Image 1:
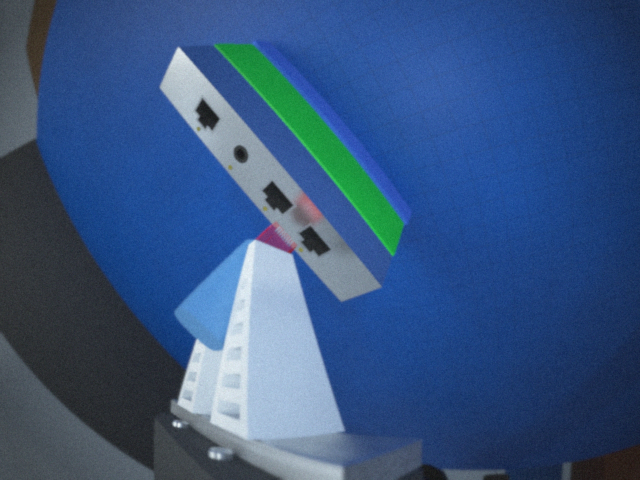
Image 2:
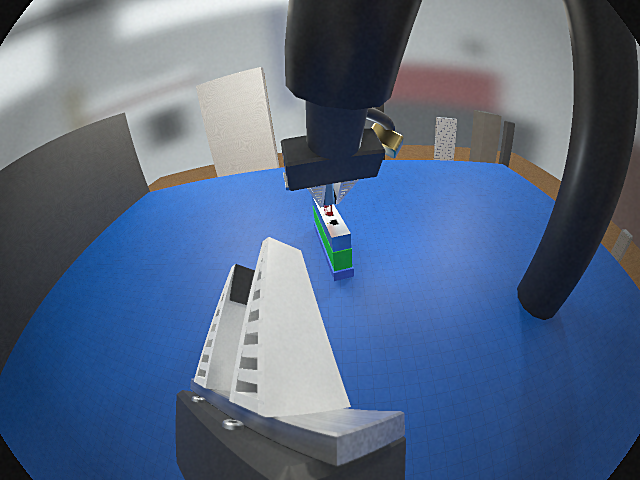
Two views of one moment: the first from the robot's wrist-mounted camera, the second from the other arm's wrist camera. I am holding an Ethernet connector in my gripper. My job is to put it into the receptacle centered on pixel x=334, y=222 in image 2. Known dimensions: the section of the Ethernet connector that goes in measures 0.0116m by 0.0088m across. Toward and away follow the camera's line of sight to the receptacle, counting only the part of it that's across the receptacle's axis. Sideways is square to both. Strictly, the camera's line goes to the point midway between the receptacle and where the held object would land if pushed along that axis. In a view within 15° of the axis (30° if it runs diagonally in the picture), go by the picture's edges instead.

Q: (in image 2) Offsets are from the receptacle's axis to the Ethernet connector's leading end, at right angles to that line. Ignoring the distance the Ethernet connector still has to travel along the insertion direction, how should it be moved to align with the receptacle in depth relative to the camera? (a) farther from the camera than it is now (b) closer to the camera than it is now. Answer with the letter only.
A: b
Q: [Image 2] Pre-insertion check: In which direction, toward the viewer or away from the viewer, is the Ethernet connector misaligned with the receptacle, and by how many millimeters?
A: Away from the viewer, 9.1 mm
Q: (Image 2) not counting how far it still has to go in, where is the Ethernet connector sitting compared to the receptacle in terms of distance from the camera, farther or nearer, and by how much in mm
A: farther, 9.1 mm
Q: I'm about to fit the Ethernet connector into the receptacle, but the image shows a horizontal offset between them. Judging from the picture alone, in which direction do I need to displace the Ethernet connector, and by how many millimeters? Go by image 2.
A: Right, 5.5 mm.
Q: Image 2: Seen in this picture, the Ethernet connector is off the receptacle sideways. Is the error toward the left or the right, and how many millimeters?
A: Toward the left, 5.5 mm
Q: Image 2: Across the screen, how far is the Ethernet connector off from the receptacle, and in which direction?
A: 5.5 mm to the left
